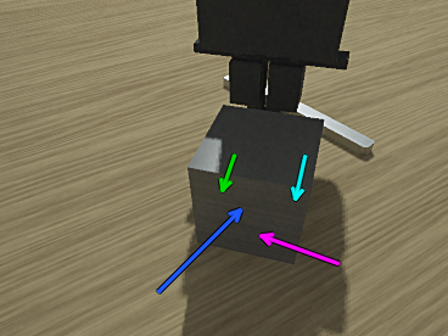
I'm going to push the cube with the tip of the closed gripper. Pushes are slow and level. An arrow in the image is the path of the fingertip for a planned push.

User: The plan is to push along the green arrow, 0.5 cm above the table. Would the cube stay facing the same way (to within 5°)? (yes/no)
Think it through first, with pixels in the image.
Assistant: The push goes from [234, 155] to [222, 190].
In the image, it goes mostly down.
The center of mass is at [258, 183]. Projected to the push's height, it's at [256, 211].
The push's line passes left of the center of mass.
Pushing down, left of the center of mass, turns it counterclockwise.
Answer: no
